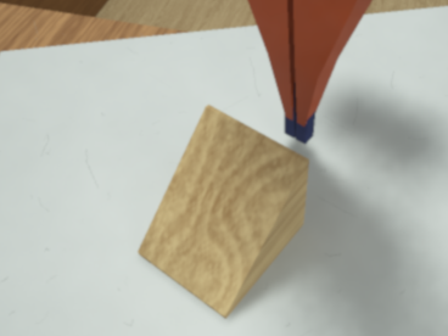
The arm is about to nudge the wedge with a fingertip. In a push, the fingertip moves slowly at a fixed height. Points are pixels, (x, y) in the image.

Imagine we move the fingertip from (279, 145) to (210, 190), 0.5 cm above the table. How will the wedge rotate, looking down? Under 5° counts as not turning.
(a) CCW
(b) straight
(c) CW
a
